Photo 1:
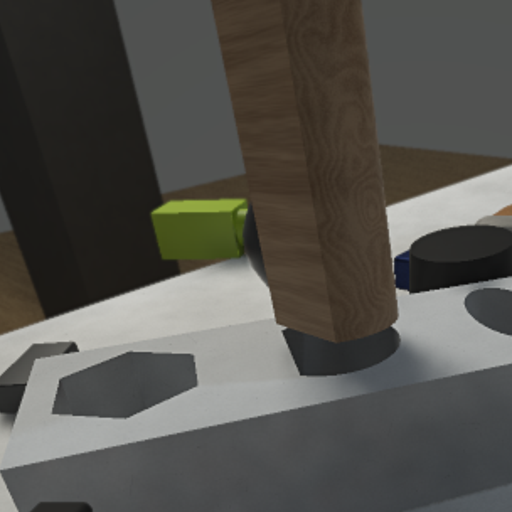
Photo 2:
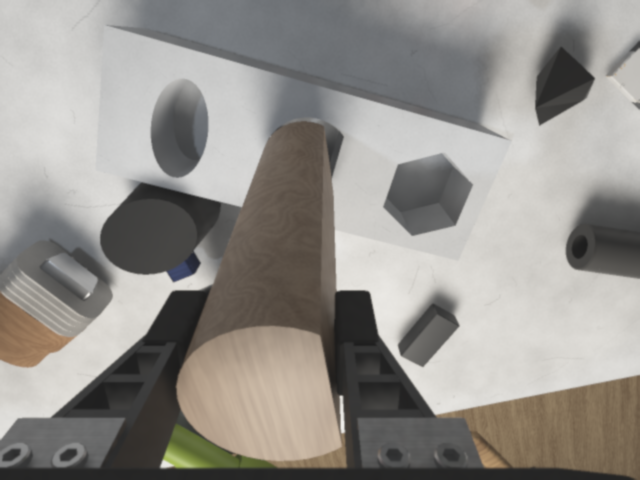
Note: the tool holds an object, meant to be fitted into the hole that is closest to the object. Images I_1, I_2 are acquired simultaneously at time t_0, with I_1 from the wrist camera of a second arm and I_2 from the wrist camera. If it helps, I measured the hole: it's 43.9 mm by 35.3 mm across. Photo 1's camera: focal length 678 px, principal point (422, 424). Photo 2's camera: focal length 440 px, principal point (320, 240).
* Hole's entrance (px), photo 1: (331, 343)
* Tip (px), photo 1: (335, 322)
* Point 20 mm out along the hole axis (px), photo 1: (324, 283)
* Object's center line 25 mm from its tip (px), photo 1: (321, 240)
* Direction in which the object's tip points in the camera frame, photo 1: [0.10, 0.89, 0.44]
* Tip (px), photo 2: (304, 163)
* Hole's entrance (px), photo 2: (307, 164)
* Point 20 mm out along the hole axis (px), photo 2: (306, 175)
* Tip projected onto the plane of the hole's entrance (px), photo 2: (305, 159)
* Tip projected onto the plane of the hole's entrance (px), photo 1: (337, 345)
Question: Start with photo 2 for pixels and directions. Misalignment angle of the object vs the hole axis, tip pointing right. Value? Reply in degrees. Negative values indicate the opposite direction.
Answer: 1
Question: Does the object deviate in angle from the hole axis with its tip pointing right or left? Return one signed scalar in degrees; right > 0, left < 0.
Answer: 1
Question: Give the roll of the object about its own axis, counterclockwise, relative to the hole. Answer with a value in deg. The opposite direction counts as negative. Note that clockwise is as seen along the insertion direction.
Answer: 23
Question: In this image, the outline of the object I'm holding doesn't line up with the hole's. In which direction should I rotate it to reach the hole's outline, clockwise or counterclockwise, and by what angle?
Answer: Clockwise, 23°.
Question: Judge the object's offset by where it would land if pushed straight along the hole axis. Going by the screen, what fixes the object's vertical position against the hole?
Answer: Bring it lower
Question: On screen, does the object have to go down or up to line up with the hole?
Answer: Down
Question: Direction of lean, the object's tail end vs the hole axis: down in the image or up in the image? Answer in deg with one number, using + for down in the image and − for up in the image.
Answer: 6
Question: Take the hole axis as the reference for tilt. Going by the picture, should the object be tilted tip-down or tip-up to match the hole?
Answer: tip-down
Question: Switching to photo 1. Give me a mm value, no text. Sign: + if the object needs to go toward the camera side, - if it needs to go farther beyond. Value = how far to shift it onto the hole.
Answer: -1.5
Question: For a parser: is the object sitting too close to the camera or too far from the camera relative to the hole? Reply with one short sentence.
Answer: It is too close to the camera.
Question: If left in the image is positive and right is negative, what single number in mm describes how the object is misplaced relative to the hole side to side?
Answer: -1.8 mm
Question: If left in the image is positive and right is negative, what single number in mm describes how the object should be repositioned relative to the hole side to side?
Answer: +1.8 mm
